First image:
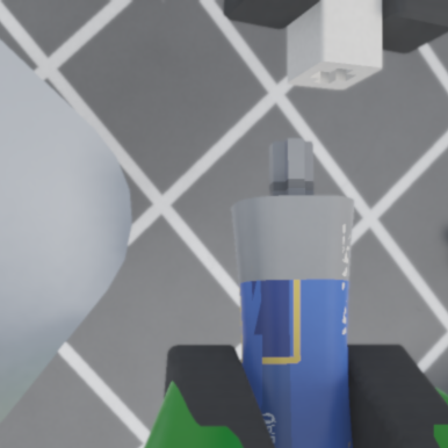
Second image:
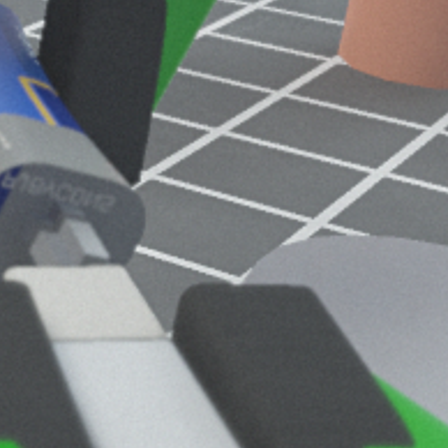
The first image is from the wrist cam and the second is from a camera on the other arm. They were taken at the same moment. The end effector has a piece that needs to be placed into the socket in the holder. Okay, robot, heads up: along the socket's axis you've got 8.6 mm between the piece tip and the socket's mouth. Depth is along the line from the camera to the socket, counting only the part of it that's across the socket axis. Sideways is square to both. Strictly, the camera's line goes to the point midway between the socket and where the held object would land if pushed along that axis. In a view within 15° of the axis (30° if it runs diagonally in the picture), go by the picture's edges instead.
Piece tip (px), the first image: [290, 143]
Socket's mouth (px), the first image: [333, 76]
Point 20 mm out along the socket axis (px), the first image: [333, 228]
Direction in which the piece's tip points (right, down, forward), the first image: [0.00, -1.00, 0.03]
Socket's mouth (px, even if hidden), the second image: [56, 320]
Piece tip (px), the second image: [83, 282]
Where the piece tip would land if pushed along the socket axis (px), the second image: [118, 342]
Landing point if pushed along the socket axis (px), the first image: [290, 78]
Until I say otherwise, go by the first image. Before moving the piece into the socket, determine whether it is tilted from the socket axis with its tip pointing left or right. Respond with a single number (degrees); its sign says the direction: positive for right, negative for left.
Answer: -1
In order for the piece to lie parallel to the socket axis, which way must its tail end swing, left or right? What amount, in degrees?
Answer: Left, 1 degree
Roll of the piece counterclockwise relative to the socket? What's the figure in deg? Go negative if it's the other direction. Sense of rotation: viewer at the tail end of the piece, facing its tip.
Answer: 16
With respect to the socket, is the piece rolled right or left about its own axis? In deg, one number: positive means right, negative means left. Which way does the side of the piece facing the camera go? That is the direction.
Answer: -16
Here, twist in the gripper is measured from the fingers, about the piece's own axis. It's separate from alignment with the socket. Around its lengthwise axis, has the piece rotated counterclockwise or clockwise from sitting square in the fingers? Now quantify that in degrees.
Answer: Counterclockwise, 3 degrees
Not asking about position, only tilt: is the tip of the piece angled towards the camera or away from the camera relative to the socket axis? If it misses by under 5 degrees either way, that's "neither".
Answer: neither
